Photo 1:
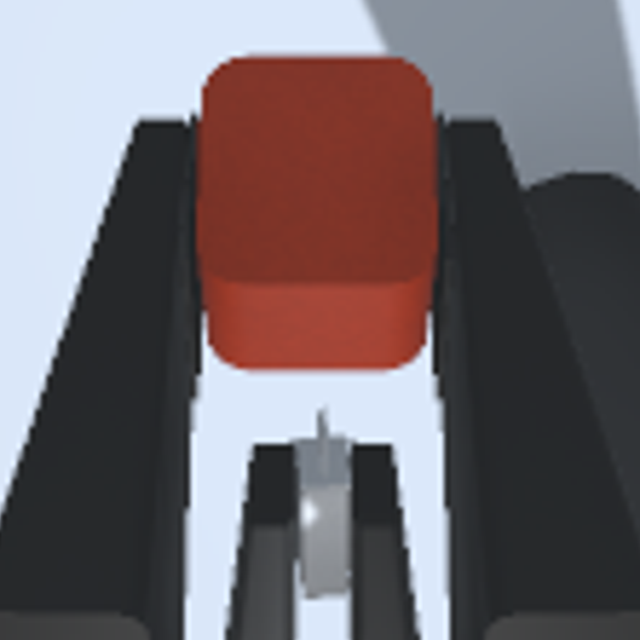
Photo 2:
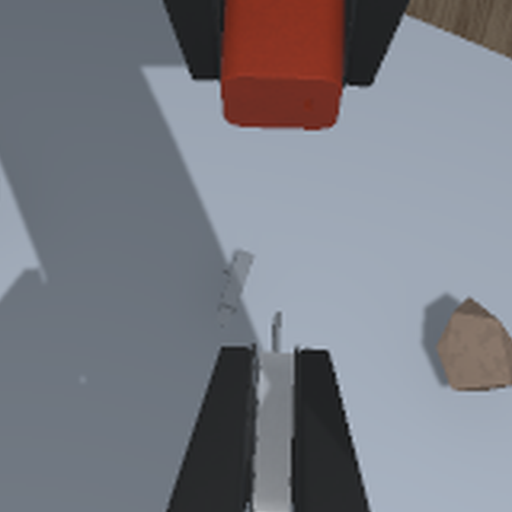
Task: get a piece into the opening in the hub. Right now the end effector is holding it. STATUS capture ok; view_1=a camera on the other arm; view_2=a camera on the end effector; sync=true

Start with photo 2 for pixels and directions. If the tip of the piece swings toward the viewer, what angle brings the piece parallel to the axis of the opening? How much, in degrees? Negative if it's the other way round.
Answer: +10.4

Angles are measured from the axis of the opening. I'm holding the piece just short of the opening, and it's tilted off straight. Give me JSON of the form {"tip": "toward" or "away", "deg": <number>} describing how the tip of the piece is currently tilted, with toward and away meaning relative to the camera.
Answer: {"tip": "away", "deg": 10.4}

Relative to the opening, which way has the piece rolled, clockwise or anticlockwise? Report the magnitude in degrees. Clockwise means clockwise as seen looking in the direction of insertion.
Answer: Can't tell exactly from this view: somewhere between 14.0 degrees clockwise and 17.0 degrees anticlockwise. I'd look again from closer, or from another side.

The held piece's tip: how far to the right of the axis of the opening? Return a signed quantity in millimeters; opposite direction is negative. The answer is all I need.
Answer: -4

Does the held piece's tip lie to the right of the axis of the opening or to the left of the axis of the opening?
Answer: Left
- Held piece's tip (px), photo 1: (323,424)
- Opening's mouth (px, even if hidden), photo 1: (367,266)
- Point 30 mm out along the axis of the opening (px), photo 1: (360,408)
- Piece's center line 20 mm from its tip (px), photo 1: (322,525)
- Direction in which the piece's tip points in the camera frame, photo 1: [0.00, -0.63, -0.78]
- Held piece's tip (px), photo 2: (276,316)
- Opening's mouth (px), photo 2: (308,104)
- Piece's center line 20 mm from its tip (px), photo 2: (271,443)
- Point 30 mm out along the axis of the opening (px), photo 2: (302,286)
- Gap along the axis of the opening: 35 mm
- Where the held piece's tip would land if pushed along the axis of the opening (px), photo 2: (284,104)
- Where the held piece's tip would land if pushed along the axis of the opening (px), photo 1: (324,263)

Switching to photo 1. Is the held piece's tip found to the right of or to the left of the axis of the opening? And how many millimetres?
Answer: 4 mm left

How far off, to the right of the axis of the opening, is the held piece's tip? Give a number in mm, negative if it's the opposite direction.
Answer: -4
